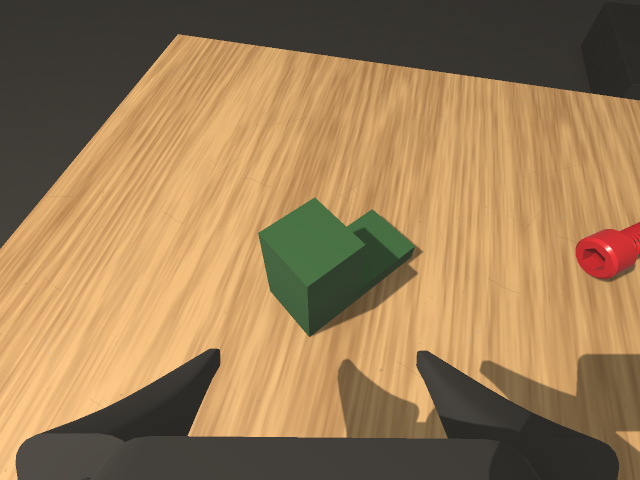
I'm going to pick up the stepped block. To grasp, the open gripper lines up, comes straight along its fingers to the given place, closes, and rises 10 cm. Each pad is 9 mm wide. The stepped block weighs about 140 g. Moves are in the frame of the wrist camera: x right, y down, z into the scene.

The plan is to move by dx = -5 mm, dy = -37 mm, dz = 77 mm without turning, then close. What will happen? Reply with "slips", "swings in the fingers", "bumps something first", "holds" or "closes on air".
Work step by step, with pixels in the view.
Open fingertips: (243, 256) and (376, 257)
Their height above the table: 48 mm
Way in: clear.
The fingers overlap it by 34 mm from their tips.
Width at the pads: 57 mm
Once gripped, the pads press on it about 15° from head-on.
Weight: about 140 g
Center of mass: (325, 266)
The pads can hold that.
Answer: holds
